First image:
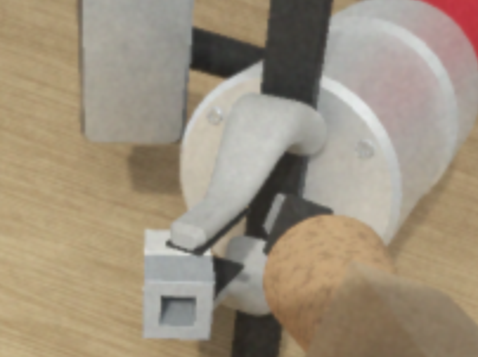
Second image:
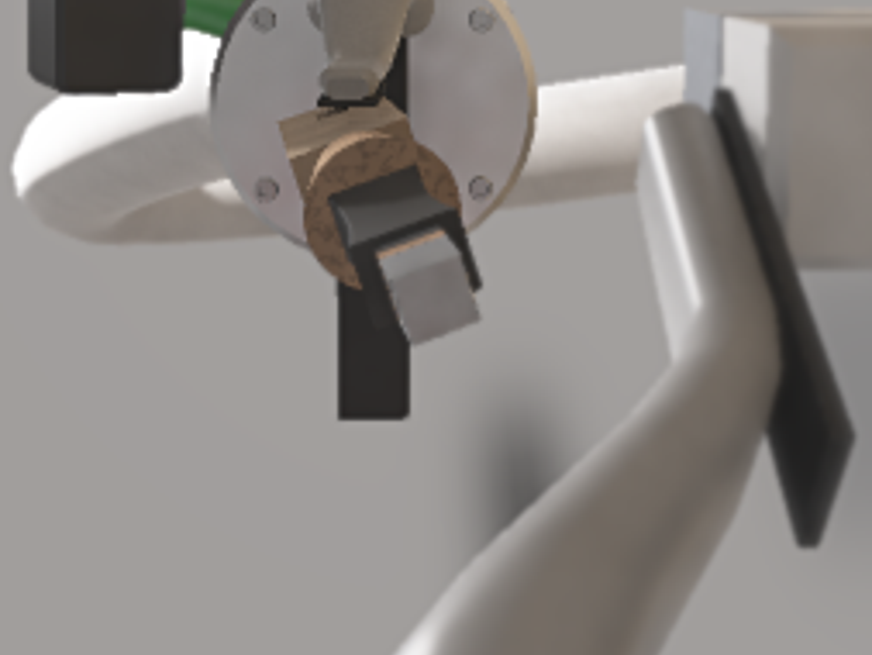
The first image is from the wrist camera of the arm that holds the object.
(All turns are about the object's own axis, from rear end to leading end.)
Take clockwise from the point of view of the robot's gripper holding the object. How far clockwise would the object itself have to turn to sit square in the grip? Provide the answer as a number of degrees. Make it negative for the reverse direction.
-18
